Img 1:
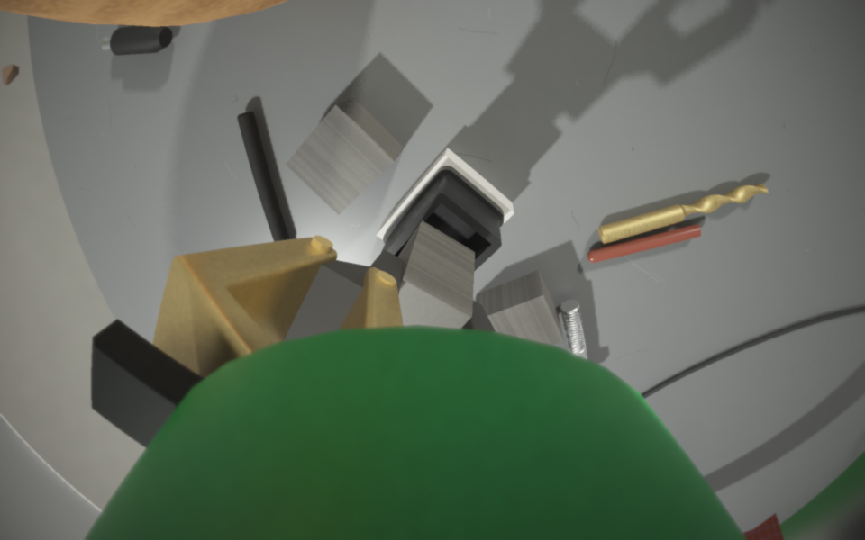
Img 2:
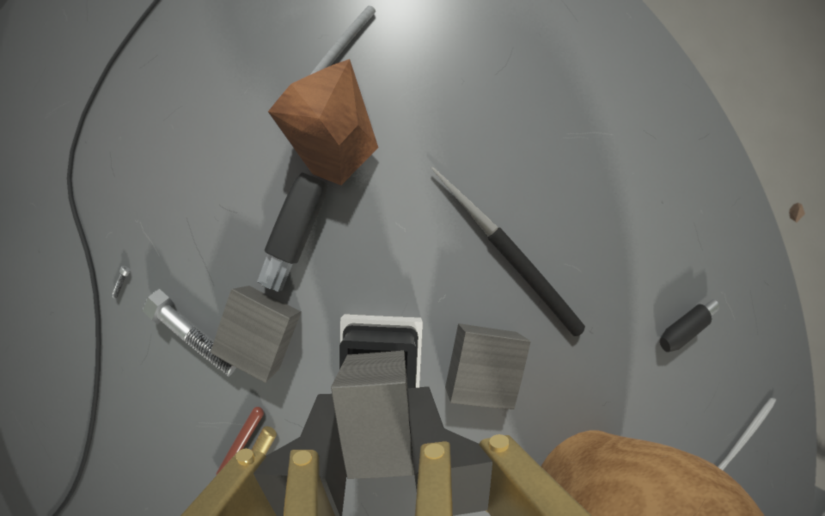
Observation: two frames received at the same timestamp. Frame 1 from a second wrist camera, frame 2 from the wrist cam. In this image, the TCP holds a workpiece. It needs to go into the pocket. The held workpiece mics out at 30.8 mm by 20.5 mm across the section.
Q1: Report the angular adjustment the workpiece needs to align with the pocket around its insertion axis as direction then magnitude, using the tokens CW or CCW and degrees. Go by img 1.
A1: CW 8
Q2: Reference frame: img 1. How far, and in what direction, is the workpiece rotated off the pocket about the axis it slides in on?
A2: 8 degrees counterclockwise
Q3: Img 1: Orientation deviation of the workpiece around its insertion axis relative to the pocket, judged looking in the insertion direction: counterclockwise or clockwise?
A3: counterclockwise
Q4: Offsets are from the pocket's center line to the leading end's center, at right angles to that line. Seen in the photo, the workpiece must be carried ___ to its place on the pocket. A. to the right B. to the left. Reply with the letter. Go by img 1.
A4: A
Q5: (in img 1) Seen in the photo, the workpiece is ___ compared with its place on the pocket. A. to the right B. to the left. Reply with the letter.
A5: B
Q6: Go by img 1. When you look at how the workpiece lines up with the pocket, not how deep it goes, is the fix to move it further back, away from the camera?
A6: No
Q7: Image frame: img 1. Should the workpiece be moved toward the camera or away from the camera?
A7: toward the camera
